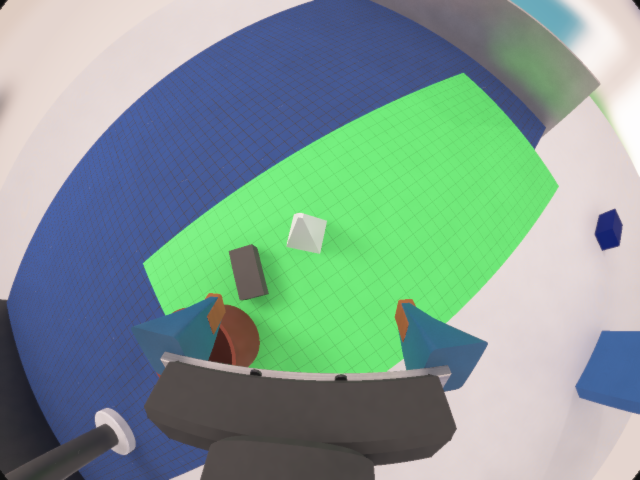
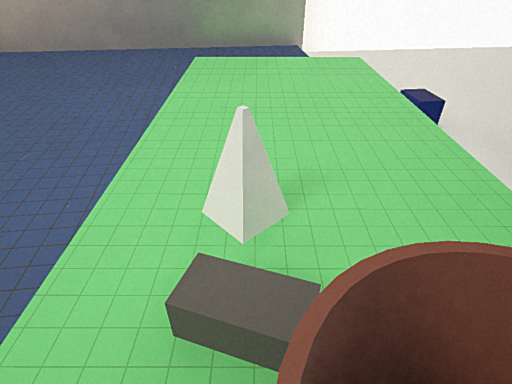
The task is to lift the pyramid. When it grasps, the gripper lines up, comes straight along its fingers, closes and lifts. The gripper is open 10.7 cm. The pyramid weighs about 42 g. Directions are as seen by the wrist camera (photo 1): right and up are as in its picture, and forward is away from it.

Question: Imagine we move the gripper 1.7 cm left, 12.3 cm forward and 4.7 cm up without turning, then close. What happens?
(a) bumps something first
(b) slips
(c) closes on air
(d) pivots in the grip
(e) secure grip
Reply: e

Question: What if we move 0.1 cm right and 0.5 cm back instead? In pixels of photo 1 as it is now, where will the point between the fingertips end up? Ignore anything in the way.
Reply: (309, 311)

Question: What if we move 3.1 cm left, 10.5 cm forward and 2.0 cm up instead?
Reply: (283, 260)

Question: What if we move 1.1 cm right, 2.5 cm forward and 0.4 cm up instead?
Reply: (325, 293)

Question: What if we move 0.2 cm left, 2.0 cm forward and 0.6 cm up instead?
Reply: (306, 291)

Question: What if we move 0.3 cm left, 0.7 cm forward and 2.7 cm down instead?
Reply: (304, 345)

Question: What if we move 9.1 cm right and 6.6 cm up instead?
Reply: (449, 201)

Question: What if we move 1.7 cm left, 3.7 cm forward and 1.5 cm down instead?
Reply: (288, 313)

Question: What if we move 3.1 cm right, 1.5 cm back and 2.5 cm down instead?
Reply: (361, 355)
